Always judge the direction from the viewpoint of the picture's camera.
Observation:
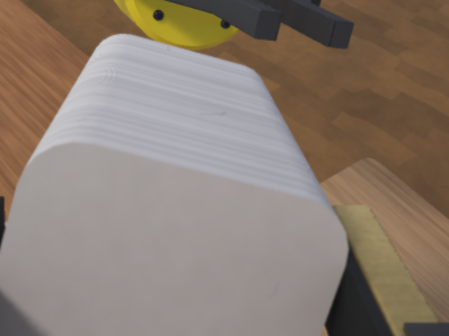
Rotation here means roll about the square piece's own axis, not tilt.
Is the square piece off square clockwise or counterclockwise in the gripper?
Clockwise
